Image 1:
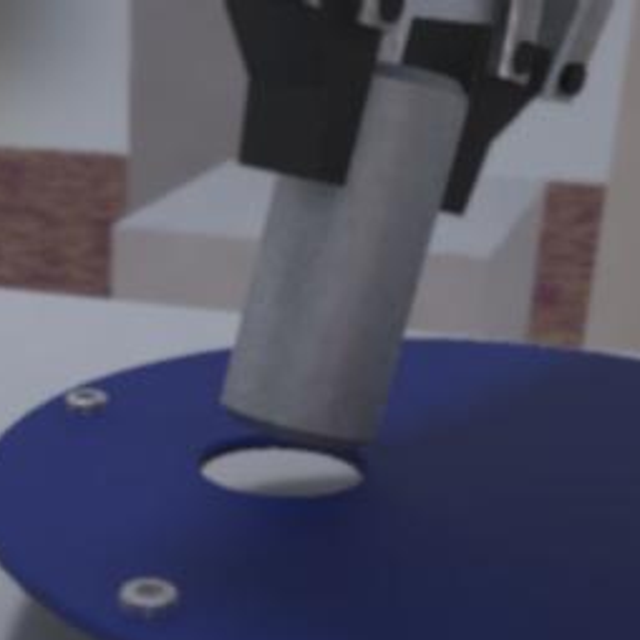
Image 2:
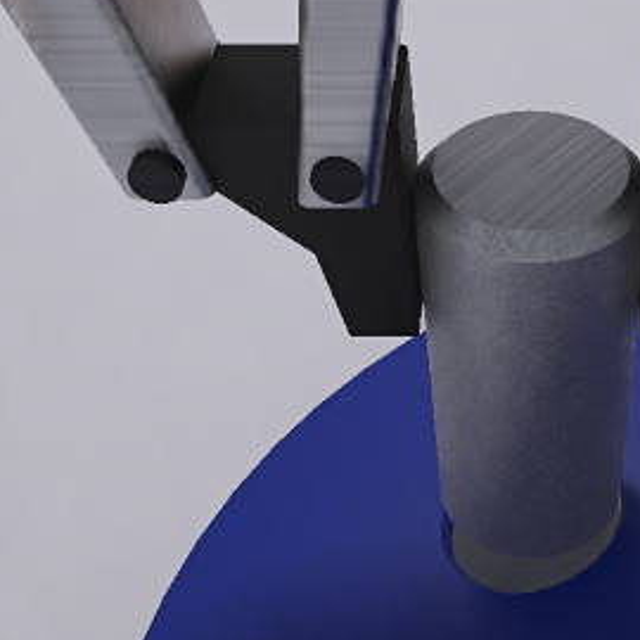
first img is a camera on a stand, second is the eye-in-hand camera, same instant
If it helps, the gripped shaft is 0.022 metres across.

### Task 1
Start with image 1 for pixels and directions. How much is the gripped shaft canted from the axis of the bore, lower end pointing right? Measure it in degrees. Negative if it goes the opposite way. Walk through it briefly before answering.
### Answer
Lower end at (293, 432)
30 mm back along its center line: (350, 216)
If it were straight, that would be at (308, 215)
The difference has a component of 43.4 px right
At about 7.63 px/mm, that's 43.4 / 7.63 = 5.7 mm
Its top leans asin(5.7 / 30) = 11° that way, so its lower end points left
Answer: -11

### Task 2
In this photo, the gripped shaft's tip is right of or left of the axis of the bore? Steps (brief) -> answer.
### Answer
Lower end at (293, 432), bore at (281, 463)
Gap along the axis ≈ 4.5 mm
Pushed straight in, it lands at (291, 462)
Its miss has a component of 9.8 px right
Scale that way ≈ 7.16 px/mm
Offset = 9.8 / 7.16 = 1.4 mm
Answer: right

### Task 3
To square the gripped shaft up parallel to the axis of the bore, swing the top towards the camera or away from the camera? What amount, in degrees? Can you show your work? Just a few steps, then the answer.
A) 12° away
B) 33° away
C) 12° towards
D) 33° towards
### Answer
If it were straight, the gripped shaft would be seen about 70° from end-on
It's seen about 82° from end-on
Its top leans 82 - 70 = 12° away from the camera, so its lower end points towards the camera
Answer: C
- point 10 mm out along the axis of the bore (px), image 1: (286, 395)
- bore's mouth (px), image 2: (531, 511)
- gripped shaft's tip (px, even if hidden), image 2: (530, 493)
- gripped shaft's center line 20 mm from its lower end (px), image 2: (531, 383)
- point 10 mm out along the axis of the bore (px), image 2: (509, 462)
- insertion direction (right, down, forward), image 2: [0.27, 0.66, 0.70]
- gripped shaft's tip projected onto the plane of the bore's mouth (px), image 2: (540, 514)

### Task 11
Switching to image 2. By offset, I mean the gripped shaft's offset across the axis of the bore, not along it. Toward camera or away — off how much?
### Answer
1.2 mm toward the camera.

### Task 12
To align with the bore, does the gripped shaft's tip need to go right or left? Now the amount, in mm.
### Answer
0.9 mm left

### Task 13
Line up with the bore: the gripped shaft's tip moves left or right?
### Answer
left
